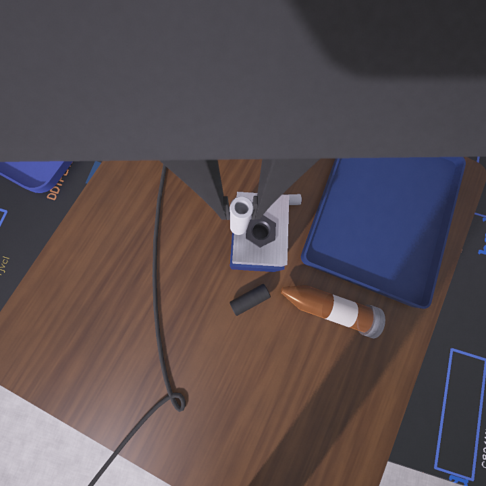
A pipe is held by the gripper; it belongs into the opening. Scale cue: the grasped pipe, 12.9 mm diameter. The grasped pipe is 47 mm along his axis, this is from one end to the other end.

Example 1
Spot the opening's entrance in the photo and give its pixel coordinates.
(261, 230)

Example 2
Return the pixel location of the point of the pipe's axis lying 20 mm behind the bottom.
(239, 219)

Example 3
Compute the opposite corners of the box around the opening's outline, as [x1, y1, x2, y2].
[252, 222, 269, 238]

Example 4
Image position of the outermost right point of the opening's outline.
(269, 230)

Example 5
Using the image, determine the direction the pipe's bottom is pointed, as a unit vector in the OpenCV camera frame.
[-0.05, 0.15, 0.99]

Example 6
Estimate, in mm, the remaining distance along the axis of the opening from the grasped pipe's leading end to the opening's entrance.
Can't tell exactly from nearly end-on: probably 0 to 19 mm. A side view would settle it.

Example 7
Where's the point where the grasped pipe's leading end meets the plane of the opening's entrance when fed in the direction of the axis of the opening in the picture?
(238, 230)

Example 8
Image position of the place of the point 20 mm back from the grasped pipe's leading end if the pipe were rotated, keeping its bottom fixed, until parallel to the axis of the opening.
(238, 219)

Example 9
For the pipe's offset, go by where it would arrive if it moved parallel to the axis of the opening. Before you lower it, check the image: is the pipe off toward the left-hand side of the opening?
Yes

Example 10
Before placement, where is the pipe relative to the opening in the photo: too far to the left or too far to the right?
It's too far to the left.

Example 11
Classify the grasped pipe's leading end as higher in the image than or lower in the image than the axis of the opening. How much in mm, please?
Lower, 0.5 mm

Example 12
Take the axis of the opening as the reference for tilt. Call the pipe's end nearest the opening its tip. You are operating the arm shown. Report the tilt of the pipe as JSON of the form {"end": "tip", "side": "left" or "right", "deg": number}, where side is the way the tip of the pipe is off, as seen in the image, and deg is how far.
{"end": "tip", "side": "left", "deg": 1.6}

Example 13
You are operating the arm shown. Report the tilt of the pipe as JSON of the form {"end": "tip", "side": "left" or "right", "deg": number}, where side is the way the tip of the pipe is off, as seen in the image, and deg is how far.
{"end": "tip", "side": "left", "deg": 1.6}

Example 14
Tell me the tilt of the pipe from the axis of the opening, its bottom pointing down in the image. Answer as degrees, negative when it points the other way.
-0.9

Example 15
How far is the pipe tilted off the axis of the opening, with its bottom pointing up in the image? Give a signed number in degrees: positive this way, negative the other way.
+0.9
